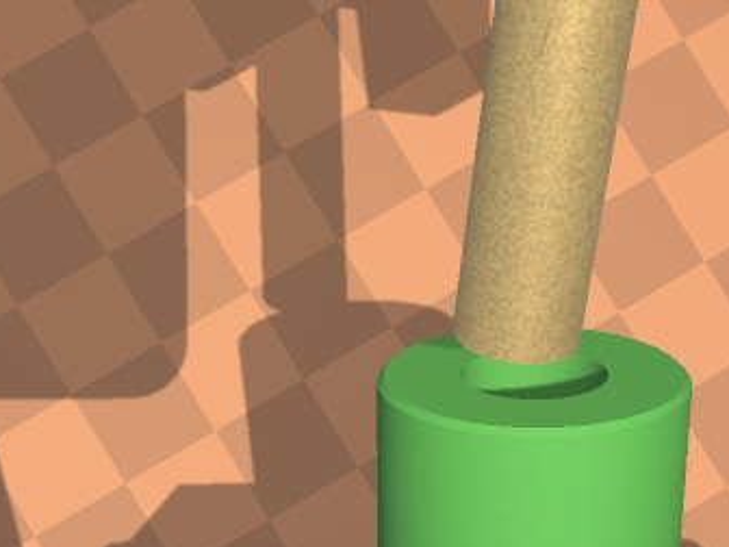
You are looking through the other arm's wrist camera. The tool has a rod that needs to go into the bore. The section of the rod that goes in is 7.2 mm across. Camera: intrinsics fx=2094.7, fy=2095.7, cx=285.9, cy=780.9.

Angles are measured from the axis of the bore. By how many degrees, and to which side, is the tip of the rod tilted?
6° to the left
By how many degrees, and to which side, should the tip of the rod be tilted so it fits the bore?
6° to the right
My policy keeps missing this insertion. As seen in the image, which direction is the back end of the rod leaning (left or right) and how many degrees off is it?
Right, 6 degrees
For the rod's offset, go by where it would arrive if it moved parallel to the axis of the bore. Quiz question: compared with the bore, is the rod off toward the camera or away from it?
Toward it
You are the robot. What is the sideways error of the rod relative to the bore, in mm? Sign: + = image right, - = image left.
-1.1 mm
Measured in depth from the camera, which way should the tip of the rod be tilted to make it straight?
Toward the camera
